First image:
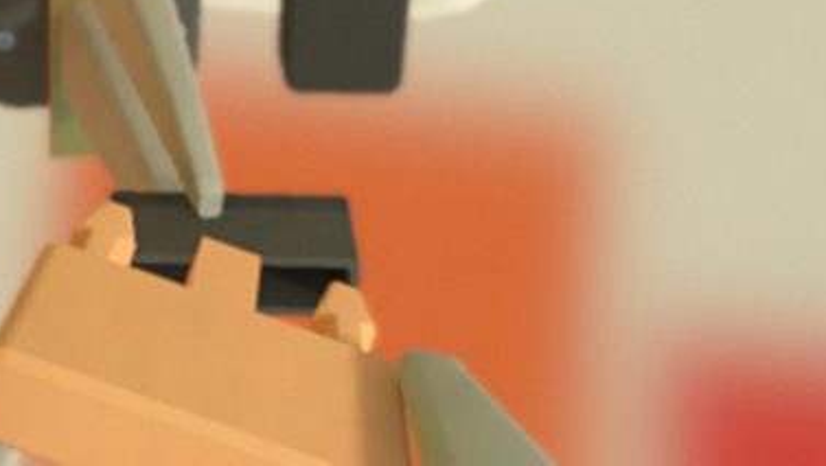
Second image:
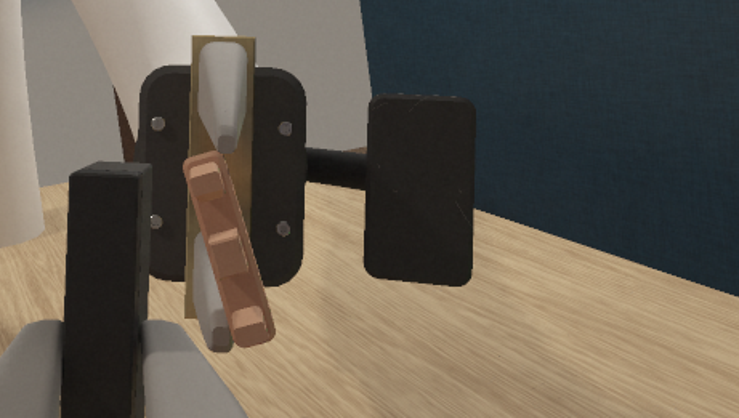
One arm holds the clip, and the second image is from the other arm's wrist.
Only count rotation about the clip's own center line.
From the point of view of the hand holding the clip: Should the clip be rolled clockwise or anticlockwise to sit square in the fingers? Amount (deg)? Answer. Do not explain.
18° anticlockwise
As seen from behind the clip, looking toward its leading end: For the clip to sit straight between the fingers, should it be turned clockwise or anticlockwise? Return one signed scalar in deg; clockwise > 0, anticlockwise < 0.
-18
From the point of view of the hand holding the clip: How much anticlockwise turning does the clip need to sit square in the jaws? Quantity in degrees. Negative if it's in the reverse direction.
18
